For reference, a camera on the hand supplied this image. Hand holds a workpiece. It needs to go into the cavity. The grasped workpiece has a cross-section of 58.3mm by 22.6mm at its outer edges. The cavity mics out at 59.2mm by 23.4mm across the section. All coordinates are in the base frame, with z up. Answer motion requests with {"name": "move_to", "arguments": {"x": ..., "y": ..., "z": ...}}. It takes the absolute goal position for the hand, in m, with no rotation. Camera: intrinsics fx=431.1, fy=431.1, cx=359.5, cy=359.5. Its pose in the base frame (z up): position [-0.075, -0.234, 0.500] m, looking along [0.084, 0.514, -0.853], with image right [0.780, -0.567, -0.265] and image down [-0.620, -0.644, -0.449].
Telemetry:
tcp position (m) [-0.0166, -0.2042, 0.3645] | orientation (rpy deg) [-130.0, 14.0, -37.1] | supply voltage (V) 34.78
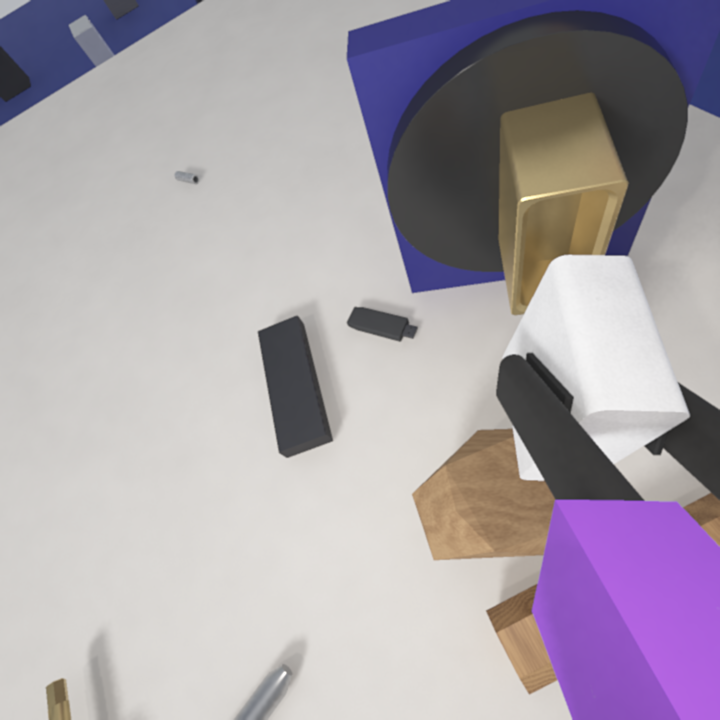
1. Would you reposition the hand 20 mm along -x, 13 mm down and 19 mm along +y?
{"name": "move_to", "arguments": {"x": -0.0366, "y": -0.1852, "z": 0.3515}}
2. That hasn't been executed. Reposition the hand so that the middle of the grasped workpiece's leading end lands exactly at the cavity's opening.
{"name": "move_to", "arguments": {"x": 0.0024, "y": -0.1876, "z": 0.3622}}
